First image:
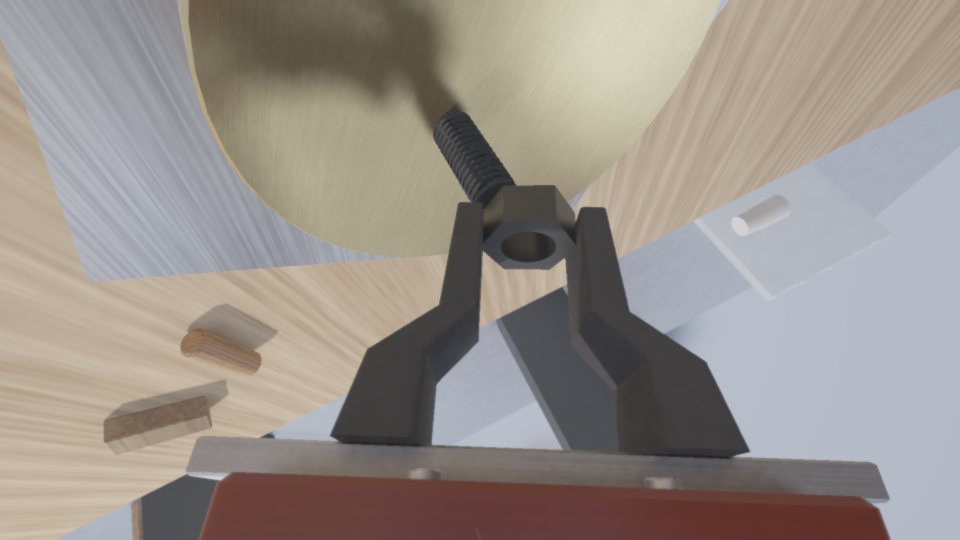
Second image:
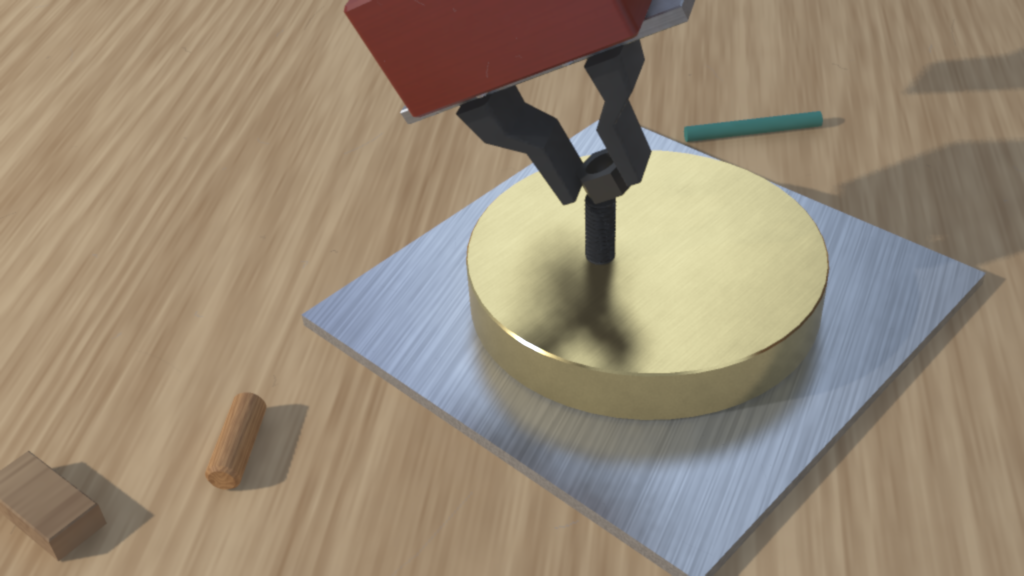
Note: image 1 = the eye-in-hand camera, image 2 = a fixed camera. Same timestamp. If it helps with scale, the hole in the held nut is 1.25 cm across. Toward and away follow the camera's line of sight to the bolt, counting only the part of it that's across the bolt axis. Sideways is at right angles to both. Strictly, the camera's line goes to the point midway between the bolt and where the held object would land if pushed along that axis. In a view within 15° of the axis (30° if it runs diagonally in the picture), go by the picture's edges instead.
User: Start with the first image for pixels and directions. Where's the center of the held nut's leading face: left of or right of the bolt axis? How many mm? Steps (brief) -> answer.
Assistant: Leading end at (527, 211), bolt at (497, 199)
Gap along the axis ≈ 6.4 mm
Pushed straight on, it lands at (515, 193)
Its miss has a component of 18.6 px right
Scale that way ≈ 4.16 px/mm
Offset = 18.6 / 4.16 = 4.5 mm
Final answer: Right, 4.5 mm
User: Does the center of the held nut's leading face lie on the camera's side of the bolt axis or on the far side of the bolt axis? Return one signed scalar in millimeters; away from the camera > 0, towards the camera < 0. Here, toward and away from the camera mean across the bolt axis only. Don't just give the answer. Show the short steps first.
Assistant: The first image: leading end at (527, 211), bolt at (497, 199)
The second image: leading end at (613, 185), bolt at (600, 197)
Let g be the gap along the axis, d the offset away from the first image's camera, and s the offset to the right in the first image
s ≈ 4.5 mm
In the first image it looks 6.4 mm out along the axis: 0.81 g + 0.58 d - 0.02 s = 6.4
In the second image it looks 4.5 mm out along the axis: 0.81 g - 0.57 d + 0.11 s = 4.5
Solving: g = 6.5 mm, d = 2.2 mm
Final answer: 2.2
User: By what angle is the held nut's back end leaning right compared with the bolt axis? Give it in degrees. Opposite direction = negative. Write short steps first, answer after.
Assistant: Leading end at (527, 211)
10 mm back along its center line: (528, 247)
If it were straight, that would be at (548, 243)
The difference has a component of 19.2 px left
At about 4.48 px/mm, that's 19.2 / 4.48 = 4.3 mm
Its back end leans asin(4.3 / 10) = 25° that way, so its leading end points right
Final answer: -25
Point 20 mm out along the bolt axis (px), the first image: (537, 262)
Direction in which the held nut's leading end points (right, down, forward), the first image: [0.03, -0.87, 0.50]
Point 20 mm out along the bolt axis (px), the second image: (600, 151)
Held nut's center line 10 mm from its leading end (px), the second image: (601, 163)
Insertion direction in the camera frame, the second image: [0.05, 0.76, 0.65]
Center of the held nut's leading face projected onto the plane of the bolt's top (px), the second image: (613, 199)
